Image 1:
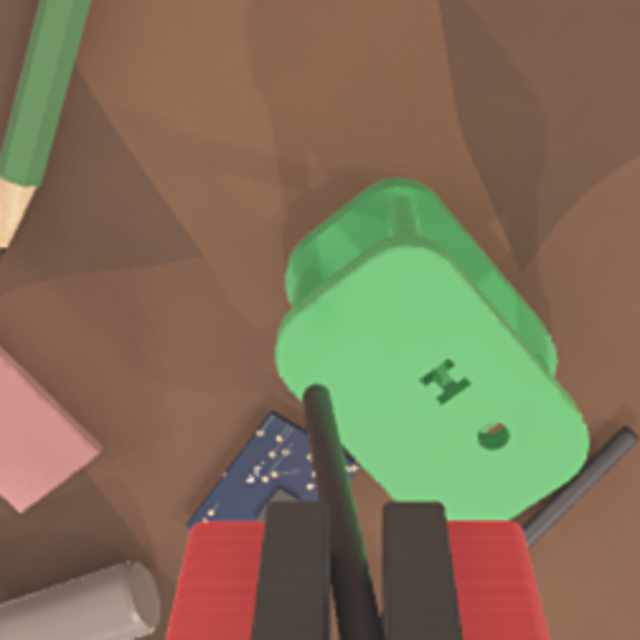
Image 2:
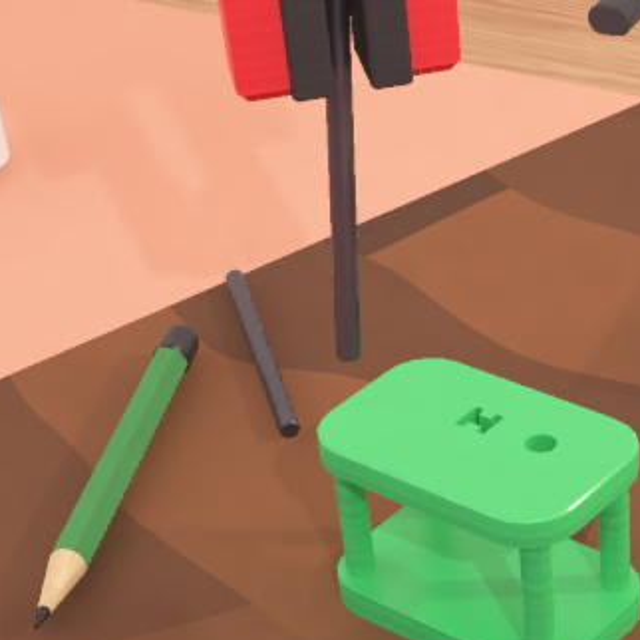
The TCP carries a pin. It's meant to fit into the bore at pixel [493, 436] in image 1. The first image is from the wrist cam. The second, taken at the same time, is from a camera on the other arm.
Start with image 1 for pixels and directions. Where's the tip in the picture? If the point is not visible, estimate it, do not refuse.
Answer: (316, 396)
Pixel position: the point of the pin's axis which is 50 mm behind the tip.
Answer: (351, 585)
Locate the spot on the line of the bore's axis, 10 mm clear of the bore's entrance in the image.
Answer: (501, 471)
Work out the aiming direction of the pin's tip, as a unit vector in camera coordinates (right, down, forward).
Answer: [-0.07, -0.27, 0.96]
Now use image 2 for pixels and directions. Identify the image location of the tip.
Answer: (348, 358)
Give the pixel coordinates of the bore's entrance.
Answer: (540, 443)
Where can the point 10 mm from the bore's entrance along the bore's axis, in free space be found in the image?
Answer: (537, 389)
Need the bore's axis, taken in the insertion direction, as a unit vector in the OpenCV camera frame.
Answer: [0.07, 0.78, 0.62]
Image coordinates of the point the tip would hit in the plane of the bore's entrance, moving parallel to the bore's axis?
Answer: (357, 426)
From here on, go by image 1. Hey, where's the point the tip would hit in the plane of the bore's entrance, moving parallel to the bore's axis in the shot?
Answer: (318, 355)
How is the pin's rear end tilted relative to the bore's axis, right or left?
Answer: Right
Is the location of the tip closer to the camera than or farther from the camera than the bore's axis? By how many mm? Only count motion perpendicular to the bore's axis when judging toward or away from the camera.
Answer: Closer, 16.9 mm
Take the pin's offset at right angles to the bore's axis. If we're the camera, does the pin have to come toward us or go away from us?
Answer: away from us
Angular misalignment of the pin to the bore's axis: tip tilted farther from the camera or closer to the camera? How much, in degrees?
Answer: Farther, 7 deg
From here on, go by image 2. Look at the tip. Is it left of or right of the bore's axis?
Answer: Left
